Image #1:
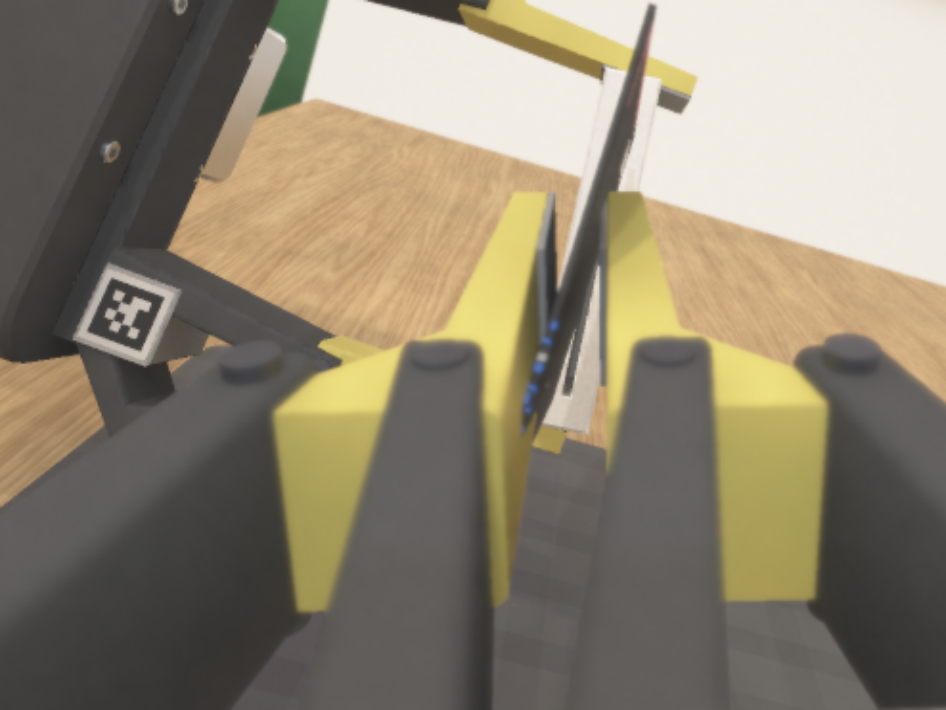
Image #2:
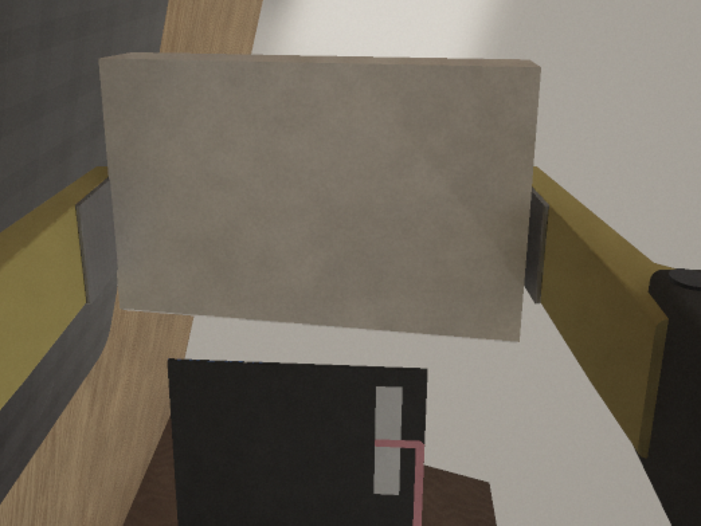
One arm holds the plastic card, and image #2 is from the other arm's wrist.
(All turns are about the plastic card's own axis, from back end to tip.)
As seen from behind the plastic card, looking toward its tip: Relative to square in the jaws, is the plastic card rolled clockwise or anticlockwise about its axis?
clockwise
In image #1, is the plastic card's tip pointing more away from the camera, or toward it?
away
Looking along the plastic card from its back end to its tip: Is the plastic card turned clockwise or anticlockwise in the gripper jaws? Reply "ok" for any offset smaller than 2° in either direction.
clockwise
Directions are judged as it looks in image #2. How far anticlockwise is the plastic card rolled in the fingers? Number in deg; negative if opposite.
18
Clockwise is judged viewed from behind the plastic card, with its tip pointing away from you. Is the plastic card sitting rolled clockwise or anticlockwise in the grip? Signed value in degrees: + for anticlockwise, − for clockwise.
-18
